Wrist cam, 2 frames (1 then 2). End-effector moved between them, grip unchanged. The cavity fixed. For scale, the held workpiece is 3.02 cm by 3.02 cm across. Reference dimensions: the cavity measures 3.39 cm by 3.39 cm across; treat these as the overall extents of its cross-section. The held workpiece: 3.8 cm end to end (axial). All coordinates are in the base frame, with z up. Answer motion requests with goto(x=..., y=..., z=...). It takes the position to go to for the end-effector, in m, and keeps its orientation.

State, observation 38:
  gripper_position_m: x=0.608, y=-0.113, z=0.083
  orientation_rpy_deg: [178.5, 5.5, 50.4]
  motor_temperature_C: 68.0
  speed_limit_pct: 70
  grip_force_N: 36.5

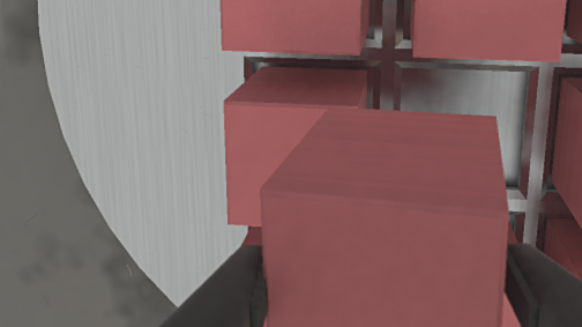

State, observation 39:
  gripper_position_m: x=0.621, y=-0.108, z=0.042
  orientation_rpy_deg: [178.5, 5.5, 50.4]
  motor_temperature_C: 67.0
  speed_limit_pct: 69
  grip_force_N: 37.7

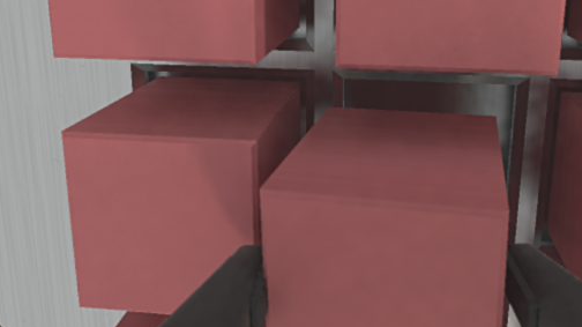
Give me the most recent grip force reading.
37.7 N
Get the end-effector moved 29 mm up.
goto(x=0.621, y=-0.108, z=0.071)
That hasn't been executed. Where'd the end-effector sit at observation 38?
x=0.608, y=-0.113, z=0.083
